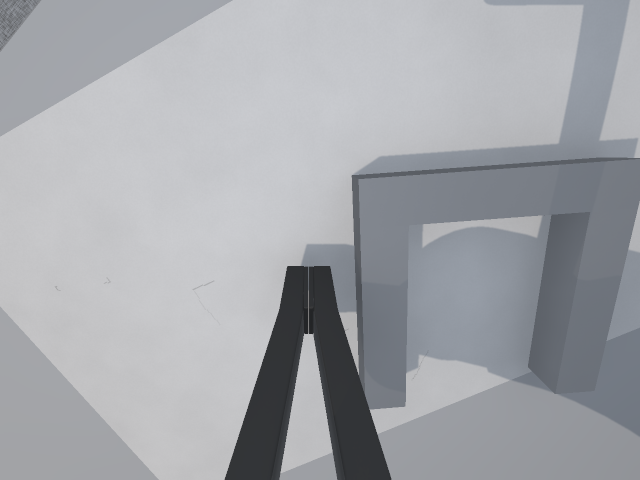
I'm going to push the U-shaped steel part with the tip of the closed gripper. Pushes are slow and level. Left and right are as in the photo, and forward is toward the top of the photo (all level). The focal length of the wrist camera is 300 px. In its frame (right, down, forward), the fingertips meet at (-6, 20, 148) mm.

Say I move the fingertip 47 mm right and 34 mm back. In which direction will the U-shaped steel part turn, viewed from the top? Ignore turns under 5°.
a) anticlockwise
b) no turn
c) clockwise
a
